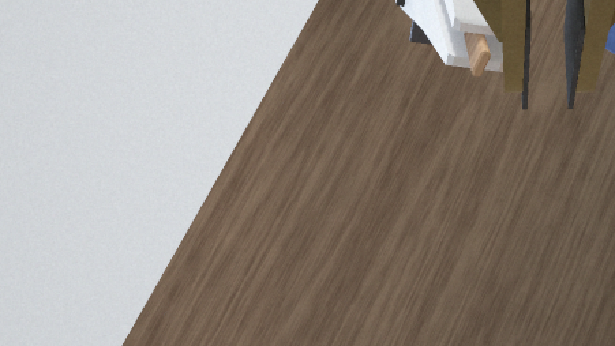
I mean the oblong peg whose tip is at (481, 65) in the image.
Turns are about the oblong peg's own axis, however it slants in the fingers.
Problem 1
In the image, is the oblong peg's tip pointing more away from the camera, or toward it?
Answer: Toward

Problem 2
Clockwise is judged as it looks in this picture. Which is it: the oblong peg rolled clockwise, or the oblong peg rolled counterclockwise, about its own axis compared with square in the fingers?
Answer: Clockwise
